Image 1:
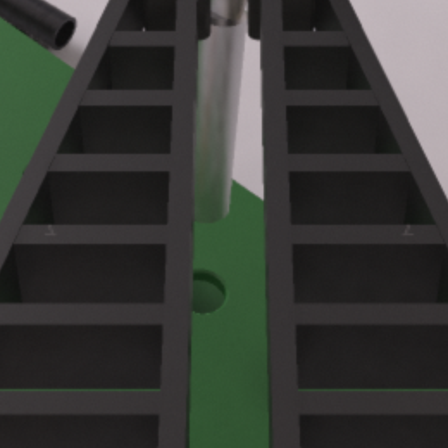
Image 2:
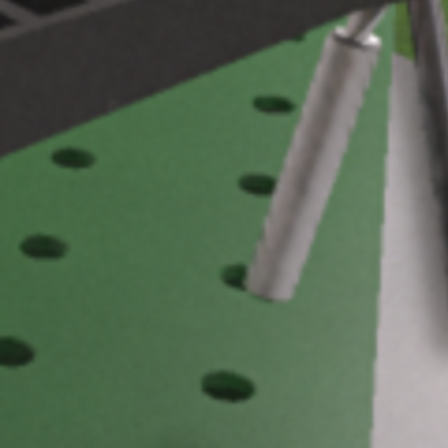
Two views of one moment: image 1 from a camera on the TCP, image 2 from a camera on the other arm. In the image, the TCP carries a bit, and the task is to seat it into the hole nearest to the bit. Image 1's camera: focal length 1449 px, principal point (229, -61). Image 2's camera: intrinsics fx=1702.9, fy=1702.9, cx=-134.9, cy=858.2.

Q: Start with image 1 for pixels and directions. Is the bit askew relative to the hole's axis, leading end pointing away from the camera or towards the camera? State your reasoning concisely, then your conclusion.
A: If it were straight, the bit would be seen about 42° from end-on
It's seen about 52° from end-on
Its top leans 52 - 42 = 10° away from the camera, so its leading end points towards the camera
=> Towards

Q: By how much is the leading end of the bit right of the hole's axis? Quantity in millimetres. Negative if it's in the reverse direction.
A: -1.2

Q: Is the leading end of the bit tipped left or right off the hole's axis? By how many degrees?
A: 3° right

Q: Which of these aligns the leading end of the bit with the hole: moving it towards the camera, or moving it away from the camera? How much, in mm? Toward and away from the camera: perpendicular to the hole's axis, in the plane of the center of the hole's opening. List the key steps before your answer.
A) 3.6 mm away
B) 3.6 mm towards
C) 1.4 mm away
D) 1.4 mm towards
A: Image 1: leading end at (204, 211), hole at (201, 291)
Image 2: leading end at (266, 293), hole at (227, 386)
Let g be the gap along the axis, d the offset away from image 1's camera, and s the offset to the right in image 1
s ≈ -1.2 mm
In image 1 it looks 10.5 mm out along the axis: 0.62 g + 0.78 d = 10.5
In image 2 it looks 2.3 mm across the axis (right is positive): 0.82 d + 0.57 s = 2.3
Solving: g = 12.4 mm, d = 3.6 mm
=> B

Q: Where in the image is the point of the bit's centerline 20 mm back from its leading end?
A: (215, 88)

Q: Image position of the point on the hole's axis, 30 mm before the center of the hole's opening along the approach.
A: (225, 140)

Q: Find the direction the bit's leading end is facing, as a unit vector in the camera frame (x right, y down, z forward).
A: [-0.08, 0.88, 0.46]

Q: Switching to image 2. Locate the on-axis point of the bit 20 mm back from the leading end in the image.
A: (320, 138)

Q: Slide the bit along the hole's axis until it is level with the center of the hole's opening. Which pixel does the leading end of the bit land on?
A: (246, 377)

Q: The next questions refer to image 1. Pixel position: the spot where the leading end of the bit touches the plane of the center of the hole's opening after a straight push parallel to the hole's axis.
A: (195, 269)

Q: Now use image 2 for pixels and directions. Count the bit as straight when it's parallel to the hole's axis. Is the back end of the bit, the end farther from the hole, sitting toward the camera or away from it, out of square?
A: Away from it

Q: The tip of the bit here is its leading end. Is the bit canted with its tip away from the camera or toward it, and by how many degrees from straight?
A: Tip toward the camera, 8°
